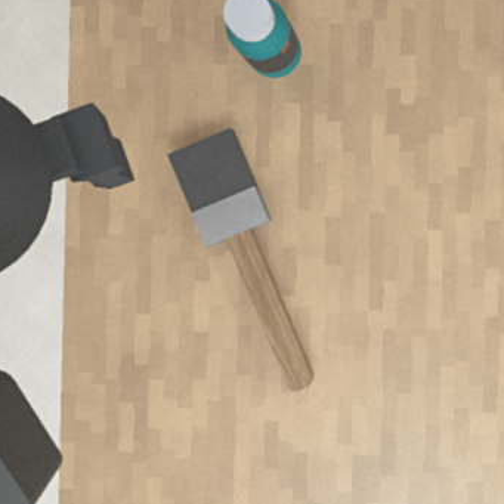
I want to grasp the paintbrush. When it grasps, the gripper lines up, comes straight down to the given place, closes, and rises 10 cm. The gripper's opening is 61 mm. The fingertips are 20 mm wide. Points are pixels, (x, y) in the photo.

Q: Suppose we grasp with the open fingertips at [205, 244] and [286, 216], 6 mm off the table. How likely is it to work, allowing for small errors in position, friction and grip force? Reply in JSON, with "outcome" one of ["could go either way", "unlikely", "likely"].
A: {"outcome": "could go either way"}
